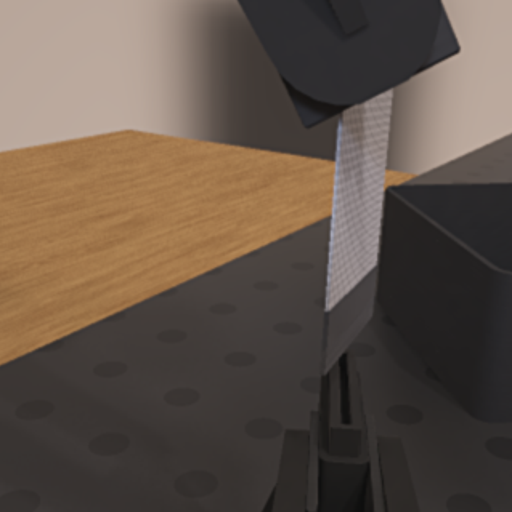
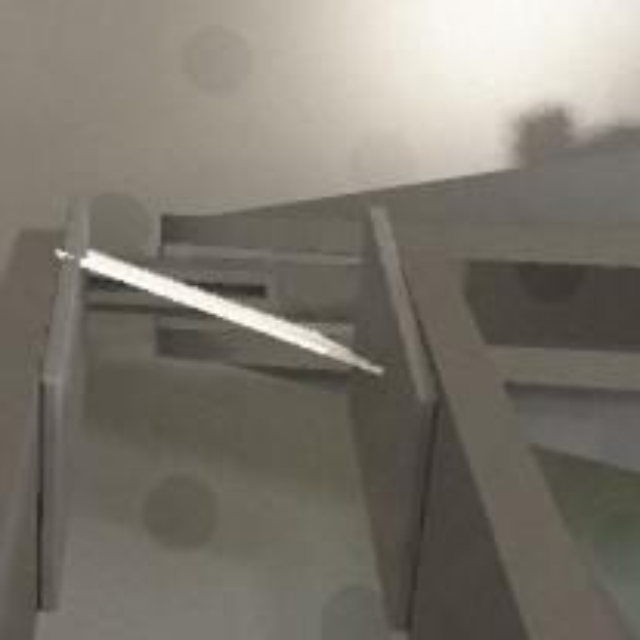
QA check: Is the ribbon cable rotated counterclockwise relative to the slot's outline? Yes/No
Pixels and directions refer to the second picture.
No
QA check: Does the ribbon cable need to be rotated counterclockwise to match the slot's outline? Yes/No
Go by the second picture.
Yes
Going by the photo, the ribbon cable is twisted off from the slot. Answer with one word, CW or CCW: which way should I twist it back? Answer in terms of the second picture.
CCW
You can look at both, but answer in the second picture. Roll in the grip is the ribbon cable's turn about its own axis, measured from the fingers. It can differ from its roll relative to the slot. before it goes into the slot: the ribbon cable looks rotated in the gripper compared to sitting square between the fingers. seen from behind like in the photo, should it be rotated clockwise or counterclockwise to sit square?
counterclockwise
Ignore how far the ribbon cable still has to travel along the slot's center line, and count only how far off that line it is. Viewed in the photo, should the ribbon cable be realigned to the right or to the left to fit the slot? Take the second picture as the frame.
Left
